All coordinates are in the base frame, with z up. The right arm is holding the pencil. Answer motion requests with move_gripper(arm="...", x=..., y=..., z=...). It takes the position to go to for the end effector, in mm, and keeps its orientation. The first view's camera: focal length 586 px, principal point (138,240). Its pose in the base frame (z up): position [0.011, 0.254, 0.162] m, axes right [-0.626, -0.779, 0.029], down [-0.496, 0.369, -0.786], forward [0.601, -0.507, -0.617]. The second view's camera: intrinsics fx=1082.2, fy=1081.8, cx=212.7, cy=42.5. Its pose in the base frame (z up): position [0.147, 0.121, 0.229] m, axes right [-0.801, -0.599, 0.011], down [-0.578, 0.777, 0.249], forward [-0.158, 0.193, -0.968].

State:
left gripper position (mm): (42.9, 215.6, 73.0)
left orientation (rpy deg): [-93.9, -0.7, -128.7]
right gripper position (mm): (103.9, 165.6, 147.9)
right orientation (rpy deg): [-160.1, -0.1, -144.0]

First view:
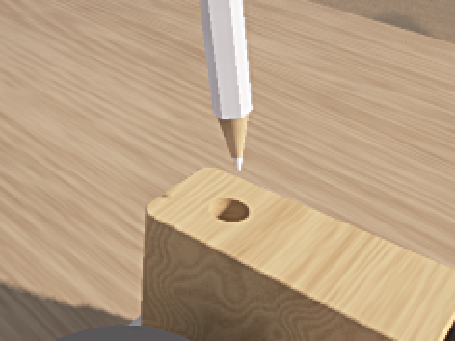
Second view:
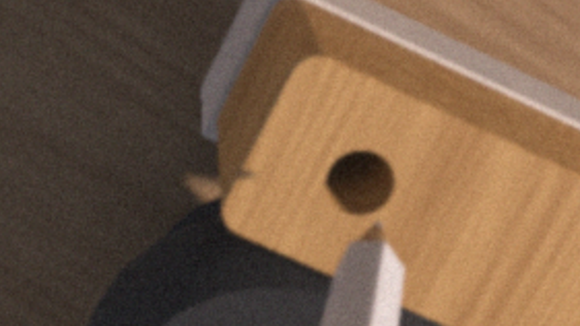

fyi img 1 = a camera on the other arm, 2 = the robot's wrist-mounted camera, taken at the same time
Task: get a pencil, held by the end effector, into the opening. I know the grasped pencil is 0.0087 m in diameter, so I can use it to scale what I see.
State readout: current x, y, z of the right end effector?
(103.9, 165.6, 147.9)
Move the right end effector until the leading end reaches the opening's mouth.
move_gripper(arm="right", x=105.1, y=165.3, z=135.2)
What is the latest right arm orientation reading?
[-160.1, -0.1, -144.0]
